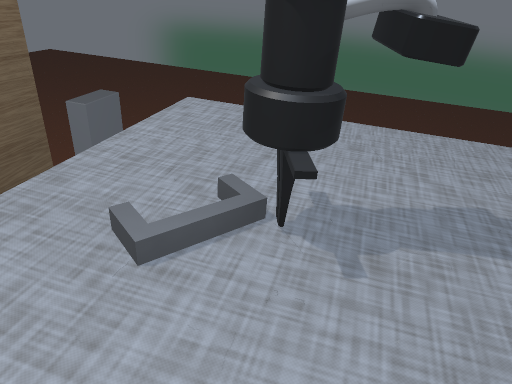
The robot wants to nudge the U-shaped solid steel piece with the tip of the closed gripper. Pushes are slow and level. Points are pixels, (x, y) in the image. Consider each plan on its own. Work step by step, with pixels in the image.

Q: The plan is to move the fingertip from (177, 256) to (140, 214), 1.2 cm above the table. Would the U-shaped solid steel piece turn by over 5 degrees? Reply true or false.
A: Center of mass: (196, 217)
Looking along the push, its line passes 3.6 cm left of the center of mass.
Pushing on the left turns it clockwise.
Answer: true

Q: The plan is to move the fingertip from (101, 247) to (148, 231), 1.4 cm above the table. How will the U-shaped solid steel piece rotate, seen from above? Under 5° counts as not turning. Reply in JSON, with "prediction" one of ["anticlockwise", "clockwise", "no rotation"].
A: Center of mass: (196, 217)
Looking along the push, its line passes 0.3 cm right of the center of mass.
That leaves almost no lever to turn it.
Answer: {"prediction": "no rotation"}

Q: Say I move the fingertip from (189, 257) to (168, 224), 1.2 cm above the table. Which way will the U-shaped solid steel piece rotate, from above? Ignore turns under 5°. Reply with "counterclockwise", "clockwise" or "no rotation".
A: Center of mass: (196, 217)
Looking along the push, its line passes 2.4 cm left of the center of mass.
Pushing on the left turns it clockwise.
Answer: clockwise

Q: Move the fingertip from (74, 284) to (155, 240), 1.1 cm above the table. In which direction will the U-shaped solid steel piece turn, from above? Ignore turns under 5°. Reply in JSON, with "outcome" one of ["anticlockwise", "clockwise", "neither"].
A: Center of mass: (196, 217)
The line of the push goes through the center of mass.
That leaves almost no lever to turn it.
Answer: {"outcome": "neither"}

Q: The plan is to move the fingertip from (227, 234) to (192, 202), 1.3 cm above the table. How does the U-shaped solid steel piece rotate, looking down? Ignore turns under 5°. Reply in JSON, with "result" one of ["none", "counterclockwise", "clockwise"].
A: Center of mass: (196, 217)
Looking along the push, its line passes 0.6 cm right of the center of mass.
Pushing on the right turns it counterclockwise.
Answer: {"result": "counterclockwise"}

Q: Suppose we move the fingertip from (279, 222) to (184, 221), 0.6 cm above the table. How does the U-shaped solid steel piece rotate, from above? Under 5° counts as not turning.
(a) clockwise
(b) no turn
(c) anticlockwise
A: Center of mass: (196, 217)
Looking along the push, its line passes 0.1 cm right of the center of mass.
The fingertip meets that side 57° from head-on, so it slides along it, and the force ends up right of the center of mass.
That turns it counterclockwise.
Answer: c
